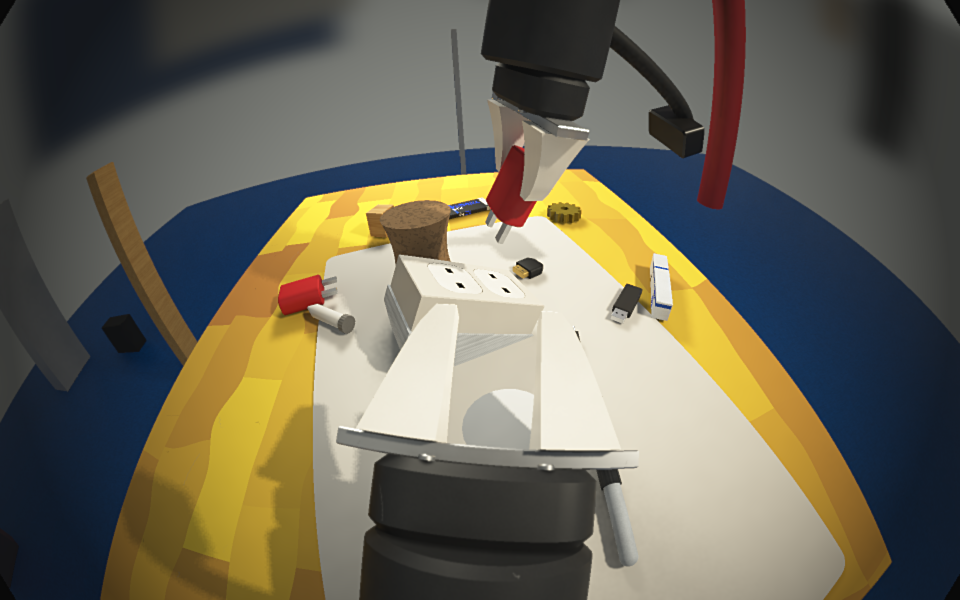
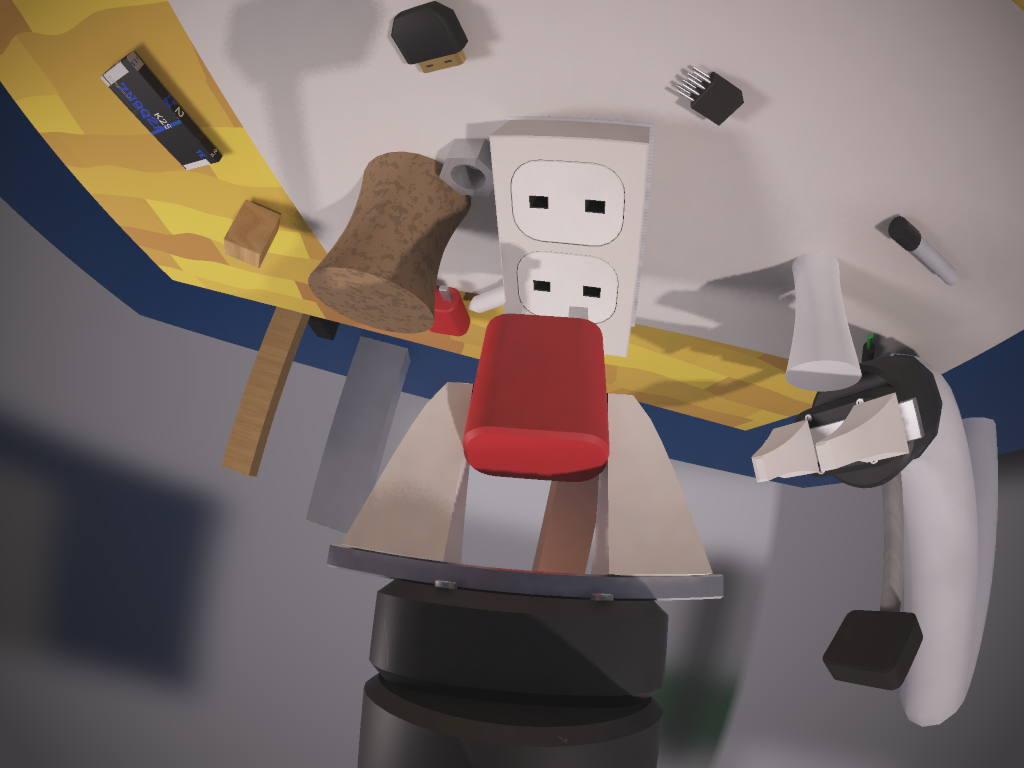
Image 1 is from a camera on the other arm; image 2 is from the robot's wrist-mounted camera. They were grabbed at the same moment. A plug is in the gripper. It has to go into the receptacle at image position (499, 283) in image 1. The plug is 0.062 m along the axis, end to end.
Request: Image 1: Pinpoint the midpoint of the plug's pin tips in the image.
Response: (493, 233)
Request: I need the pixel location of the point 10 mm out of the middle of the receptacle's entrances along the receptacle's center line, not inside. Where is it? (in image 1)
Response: (503, 271)
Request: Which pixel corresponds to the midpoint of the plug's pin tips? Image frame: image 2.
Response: (546, 308)
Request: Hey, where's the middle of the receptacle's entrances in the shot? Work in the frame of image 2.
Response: (566, 204)
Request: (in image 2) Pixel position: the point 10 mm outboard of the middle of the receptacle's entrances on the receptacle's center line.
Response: (561, 214)
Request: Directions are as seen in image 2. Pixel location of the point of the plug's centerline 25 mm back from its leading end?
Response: (542, 358)
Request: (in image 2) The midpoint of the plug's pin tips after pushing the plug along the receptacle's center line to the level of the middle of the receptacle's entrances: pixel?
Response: (566, 254)
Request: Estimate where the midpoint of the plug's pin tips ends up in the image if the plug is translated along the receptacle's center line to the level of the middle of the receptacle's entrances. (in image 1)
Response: (474, 280)
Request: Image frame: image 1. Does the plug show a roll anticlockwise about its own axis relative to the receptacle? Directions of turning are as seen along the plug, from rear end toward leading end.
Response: no
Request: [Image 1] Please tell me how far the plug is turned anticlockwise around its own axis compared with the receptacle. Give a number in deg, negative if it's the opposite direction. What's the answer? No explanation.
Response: -4
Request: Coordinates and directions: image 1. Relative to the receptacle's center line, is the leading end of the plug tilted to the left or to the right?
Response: left
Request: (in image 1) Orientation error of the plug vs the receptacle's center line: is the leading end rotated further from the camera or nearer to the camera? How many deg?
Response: 9 deg further
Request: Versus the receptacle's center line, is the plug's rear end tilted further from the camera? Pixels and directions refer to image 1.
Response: no
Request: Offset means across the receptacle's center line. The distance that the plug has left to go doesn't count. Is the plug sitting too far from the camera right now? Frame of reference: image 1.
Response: No
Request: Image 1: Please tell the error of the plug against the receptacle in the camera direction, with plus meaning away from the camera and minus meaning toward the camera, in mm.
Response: -13.4 mm
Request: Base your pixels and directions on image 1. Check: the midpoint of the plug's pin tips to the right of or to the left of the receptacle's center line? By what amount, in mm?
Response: 18.0 mm left
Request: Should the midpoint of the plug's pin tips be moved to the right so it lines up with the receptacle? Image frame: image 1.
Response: yes
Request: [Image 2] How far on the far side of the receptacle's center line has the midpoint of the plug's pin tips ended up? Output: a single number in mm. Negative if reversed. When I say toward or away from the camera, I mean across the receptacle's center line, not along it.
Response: +21.1
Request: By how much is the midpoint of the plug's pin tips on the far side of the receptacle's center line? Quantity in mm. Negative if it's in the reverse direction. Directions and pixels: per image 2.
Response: +21.1
